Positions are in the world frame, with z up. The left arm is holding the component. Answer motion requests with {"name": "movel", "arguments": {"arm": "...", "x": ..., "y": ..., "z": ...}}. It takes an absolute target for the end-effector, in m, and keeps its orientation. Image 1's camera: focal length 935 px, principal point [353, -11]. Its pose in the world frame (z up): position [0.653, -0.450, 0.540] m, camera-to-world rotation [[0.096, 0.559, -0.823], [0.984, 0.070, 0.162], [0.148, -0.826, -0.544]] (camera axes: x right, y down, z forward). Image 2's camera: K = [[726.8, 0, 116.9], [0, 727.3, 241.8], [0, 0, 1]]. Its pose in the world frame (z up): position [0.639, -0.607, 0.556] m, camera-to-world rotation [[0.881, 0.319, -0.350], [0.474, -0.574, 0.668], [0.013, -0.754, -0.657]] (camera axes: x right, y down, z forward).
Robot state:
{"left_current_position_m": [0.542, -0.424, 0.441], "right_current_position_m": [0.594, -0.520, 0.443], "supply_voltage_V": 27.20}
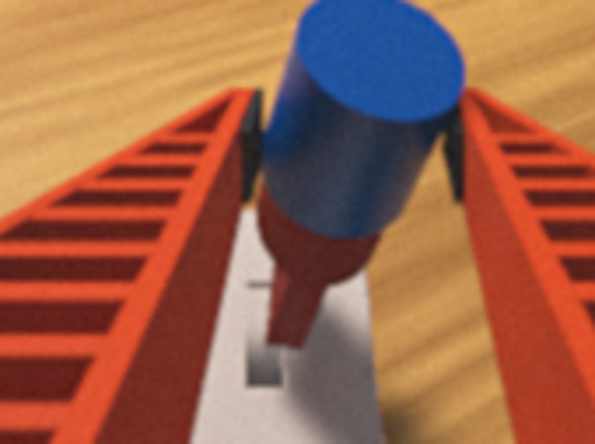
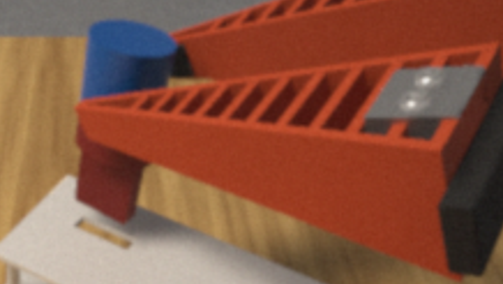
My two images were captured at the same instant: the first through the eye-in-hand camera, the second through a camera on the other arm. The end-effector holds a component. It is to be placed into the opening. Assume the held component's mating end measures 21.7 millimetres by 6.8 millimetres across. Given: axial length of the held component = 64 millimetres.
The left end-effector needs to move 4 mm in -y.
{"name": "movel", "arguments": {"arm": "left", "x": 0.542, "y": -0.428, "z": 0.441}}
